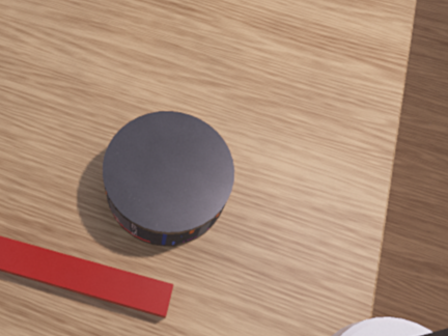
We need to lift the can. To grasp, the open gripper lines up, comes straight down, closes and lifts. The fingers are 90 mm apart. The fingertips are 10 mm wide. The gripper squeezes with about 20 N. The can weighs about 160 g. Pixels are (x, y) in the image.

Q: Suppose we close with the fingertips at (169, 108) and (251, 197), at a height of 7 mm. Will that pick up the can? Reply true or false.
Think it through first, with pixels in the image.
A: Way in: clear.
The fingers overlap it by 28 mm from their tips.
They only catch its edge, so the first finger pushes it aside.
Answer: false
